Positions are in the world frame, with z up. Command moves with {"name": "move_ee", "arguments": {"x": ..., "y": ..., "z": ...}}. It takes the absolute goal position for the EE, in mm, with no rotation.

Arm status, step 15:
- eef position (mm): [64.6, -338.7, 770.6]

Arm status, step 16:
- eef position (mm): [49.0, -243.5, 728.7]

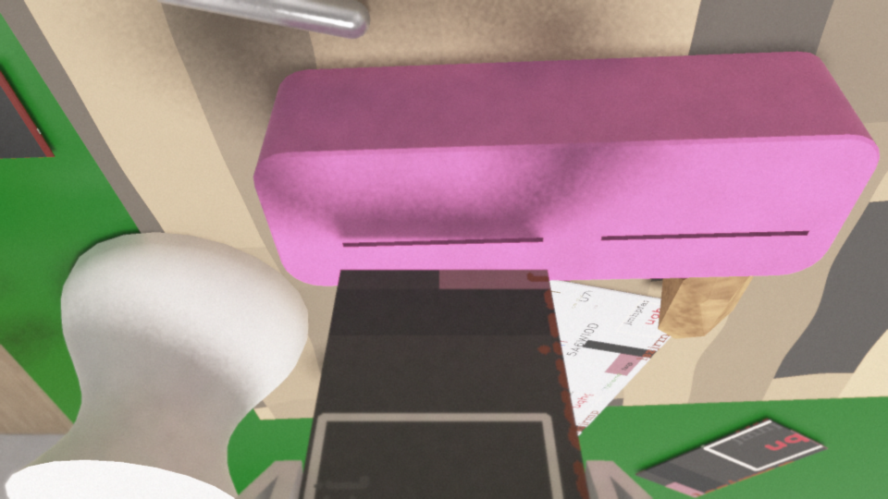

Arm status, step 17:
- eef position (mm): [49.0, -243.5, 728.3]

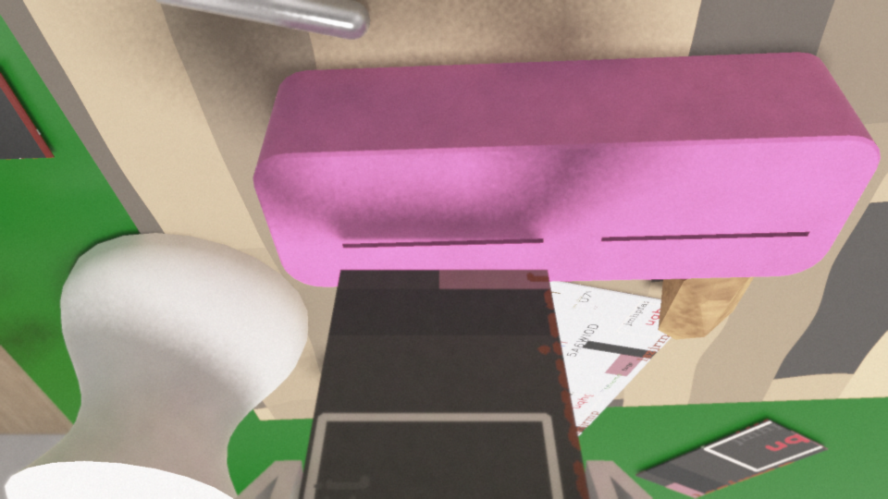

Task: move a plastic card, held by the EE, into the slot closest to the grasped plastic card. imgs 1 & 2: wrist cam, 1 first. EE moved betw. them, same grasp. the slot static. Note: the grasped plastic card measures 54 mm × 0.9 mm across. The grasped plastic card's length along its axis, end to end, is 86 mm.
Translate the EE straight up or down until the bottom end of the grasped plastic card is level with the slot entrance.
{"name": "move_ee", "arguments": {"x": 49.0, "y": -243.5, "z": 717.7}}
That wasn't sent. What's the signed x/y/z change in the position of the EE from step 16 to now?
[0.0, 0.0, -0.4]
